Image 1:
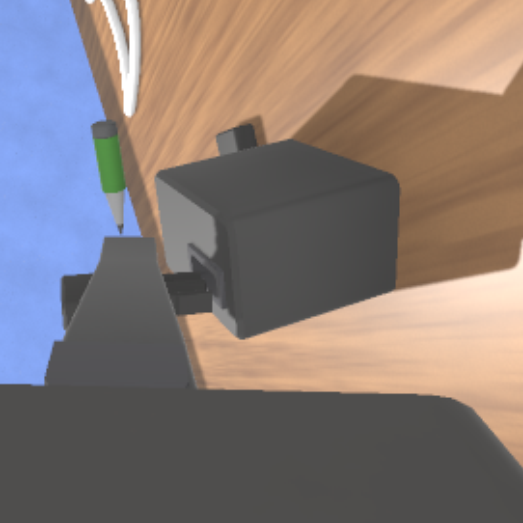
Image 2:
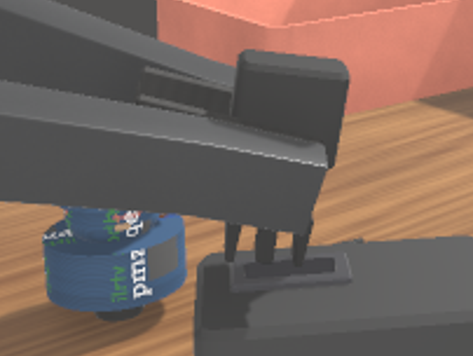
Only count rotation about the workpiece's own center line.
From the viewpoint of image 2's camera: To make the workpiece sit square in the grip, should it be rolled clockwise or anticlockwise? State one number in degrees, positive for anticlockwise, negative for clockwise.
-1
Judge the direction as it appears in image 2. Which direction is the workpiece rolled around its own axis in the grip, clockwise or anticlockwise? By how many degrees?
anticlockwise, 1°
